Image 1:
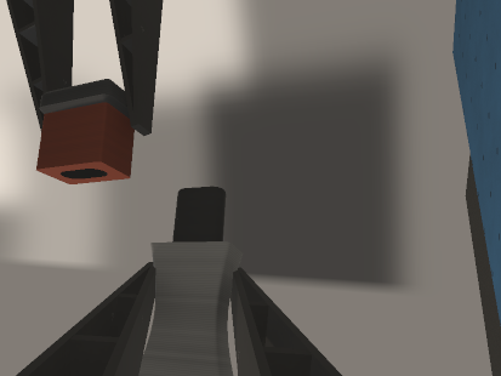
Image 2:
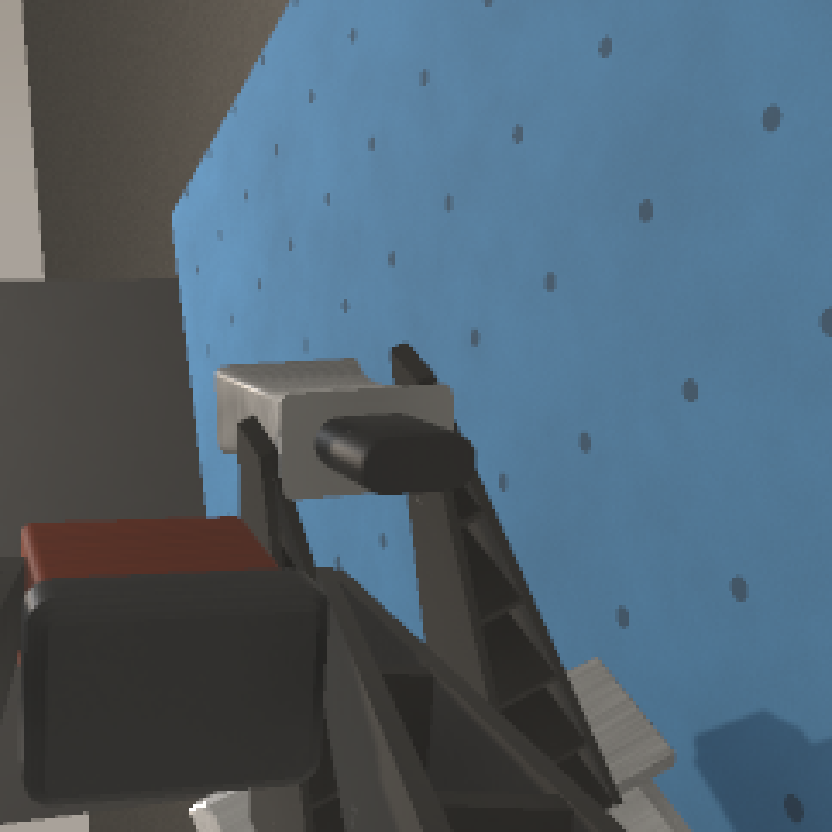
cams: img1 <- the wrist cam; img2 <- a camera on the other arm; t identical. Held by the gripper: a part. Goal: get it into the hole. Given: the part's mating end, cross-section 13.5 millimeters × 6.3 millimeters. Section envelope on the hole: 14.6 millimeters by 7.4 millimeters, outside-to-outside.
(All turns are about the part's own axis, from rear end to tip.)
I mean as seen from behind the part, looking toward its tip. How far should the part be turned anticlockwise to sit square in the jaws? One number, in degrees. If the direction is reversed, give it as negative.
-22

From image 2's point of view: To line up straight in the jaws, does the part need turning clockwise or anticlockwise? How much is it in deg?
22° anticlockwise

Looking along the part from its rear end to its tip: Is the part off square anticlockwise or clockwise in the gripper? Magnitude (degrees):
22° anticlockwise
